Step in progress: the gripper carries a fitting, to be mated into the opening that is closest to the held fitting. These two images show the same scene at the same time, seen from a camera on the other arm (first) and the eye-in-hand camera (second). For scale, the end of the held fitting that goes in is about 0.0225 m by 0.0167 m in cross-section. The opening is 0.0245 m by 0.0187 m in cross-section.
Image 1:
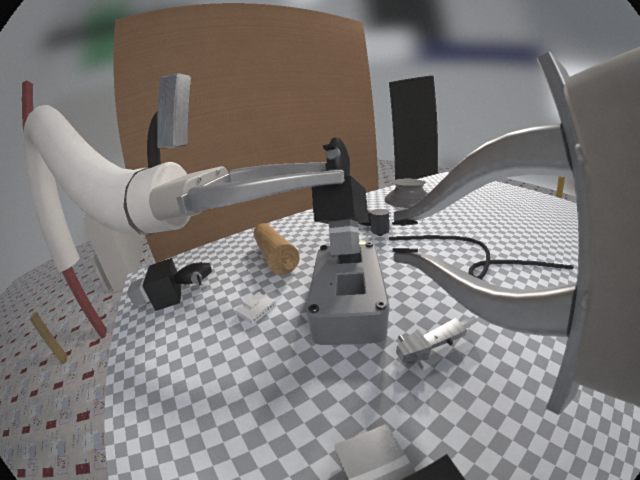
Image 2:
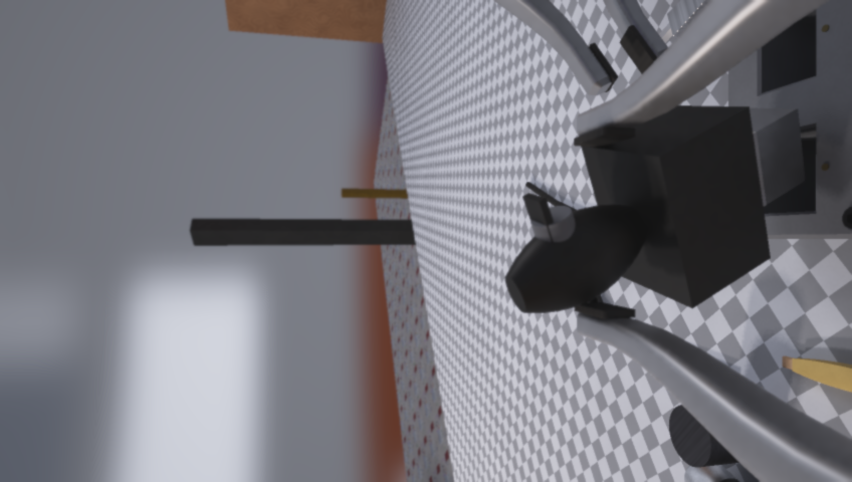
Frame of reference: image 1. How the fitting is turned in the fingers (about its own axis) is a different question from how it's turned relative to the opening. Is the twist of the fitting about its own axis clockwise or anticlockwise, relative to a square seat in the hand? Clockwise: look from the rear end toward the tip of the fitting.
clockwise
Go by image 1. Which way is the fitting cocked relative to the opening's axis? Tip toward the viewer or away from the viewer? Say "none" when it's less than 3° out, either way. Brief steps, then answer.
If it were straight, the fitting would be seen about 61° from end-on
It's seen about 89° from end-on
Its rear end leans 89 - 61 = 28° away from the viewer, so its tip points toward the viewer
Answer: toward
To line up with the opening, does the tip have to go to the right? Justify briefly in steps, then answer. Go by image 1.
Tip at [346, 254], opening at [349, 255]
Gap along the axis ≈ 6.0 mm
Pushed straight in, it lands at [346, 260]
Its miss has a component of 3.0 px to the left
Scale that way ≈ 1.25 px/mm
Offset = 3.0 / 1.25 = 2.4 mm
Answer: yes
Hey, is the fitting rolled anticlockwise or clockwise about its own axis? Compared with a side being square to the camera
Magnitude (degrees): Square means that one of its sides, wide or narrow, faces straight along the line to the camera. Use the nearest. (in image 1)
clockwise, 18°
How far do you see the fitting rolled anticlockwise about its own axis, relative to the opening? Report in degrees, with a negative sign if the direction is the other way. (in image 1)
-16
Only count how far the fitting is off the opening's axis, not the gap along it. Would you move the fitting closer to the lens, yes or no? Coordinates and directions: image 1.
No
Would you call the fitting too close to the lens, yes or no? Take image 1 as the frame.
Yes
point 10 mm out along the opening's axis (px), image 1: [348, 244]
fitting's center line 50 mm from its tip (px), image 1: [341, 190]
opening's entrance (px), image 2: [784, 172]
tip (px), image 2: [775, 142]
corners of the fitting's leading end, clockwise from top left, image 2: [746, 108], [798, 109], [805, 177], [755, 171]
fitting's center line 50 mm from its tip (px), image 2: [646, 217]
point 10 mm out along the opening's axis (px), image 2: [757, 171]
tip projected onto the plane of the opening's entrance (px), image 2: [791, 143]
